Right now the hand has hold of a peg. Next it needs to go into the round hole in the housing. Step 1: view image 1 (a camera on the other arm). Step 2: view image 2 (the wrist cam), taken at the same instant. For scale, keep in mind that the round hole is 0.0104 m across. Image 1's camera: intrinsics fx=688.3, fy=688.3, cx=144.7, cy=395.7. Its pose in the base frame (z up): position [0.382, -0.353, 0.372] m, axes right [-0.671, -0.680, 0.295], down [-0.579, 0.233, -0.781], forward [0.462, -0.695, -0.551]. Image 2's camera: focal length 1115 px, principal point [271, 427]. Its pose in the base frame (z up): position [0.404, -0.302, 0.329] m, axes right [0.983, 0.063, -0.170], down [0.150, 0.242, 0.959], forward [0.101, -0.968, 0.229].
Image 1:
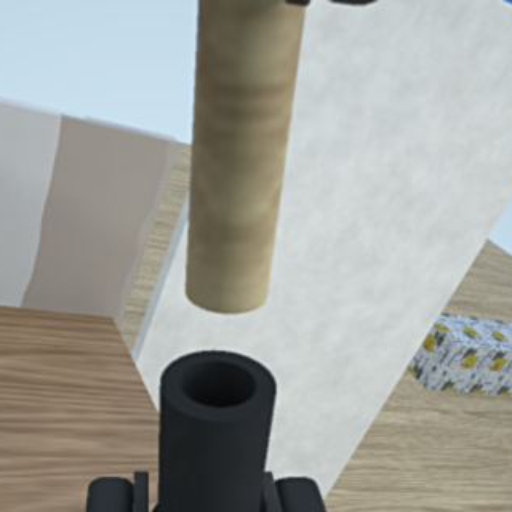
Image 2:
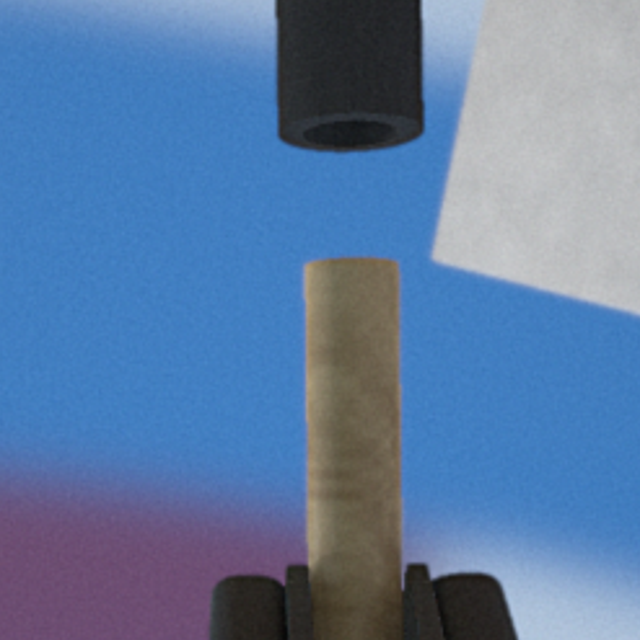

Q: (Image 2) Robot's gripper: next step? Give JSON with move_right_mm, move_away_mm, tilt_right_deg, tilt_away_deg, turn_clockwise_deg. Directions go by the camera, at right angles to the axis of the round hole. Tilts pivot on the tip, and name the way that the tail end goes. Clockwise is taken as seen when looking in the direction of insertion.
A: {"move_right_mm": 0.1, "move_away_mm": 0.0, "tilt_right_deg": 0, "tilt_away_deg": 0, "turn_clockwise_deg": 0}
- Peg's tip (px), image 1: [226, 292]
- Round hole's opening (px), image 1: [218, 383]
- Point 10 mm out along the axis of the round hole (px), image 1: [223, 320]
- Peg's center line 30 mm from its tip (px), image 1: [250, 18]
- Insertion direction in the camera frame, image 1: [0.00, 0.78, 0.62]
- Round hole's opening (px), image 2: [350, 134]
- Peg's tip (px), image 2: [352, 264]
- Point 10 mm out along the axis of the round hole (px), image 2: [352, 226]
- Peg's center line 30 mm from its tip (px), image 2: [355, 541]
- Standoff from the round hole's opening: 14.2 mm
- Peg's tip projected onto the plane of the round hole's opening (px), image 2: [350, 134]
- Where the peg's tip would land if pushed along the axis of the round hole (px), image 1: [218, 383]
